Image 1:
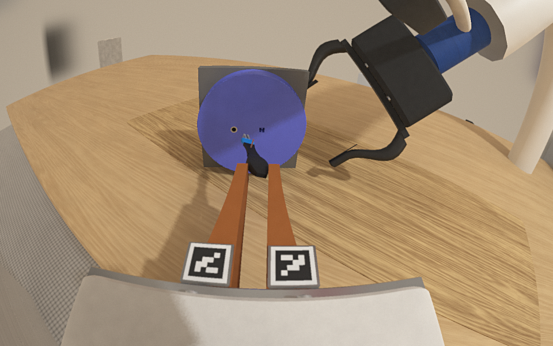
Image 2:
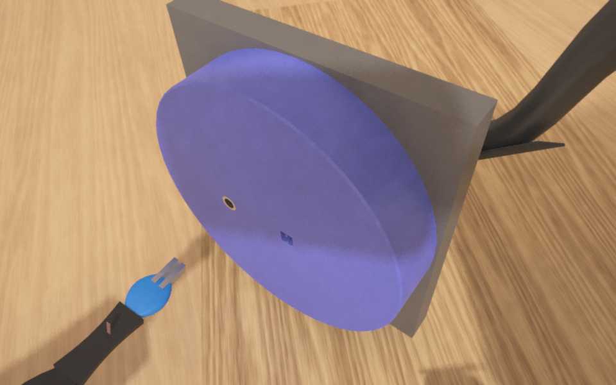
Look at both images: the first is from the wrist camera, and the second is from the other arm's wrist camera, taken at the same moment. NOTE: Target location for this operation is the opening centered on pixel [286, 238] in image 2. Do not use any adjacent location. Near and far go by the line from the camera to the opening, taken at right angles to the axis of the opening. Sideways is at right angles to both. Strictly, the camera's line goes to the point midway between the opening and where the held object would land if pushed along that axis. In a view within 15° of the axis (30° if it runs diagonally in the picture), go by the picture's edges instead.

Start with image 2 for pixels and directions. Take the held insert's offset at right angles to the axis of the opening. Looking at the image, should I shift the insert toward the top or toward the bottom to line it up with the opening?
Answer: Shift it toward the bottom of the image.
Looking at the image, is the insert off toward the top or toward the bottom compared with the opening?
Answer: It's off toward the top of the image.
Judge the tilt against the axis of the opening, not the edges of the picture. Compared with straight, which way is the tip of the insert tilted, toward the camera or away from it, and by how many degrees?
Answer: Away from the camera, 11°
